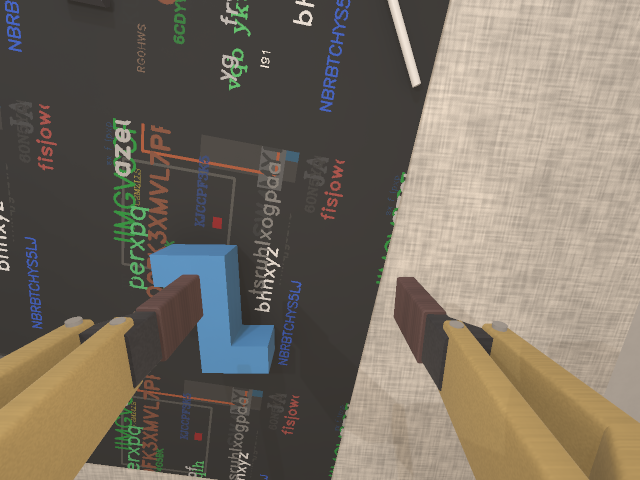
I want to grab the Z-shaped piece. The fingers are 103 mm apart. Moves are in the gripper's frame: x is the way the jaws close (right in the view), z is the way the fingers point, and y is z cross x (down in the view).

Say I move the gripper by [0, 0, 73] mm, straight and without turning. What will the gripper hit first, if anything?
The Z-shaped piece

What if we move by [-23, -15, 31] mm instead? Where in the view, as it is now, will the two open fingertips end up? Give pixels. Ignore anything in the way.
[183, 252] and [346, 254]

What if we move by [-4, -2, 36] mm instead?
[218, 269] and [374, 271]
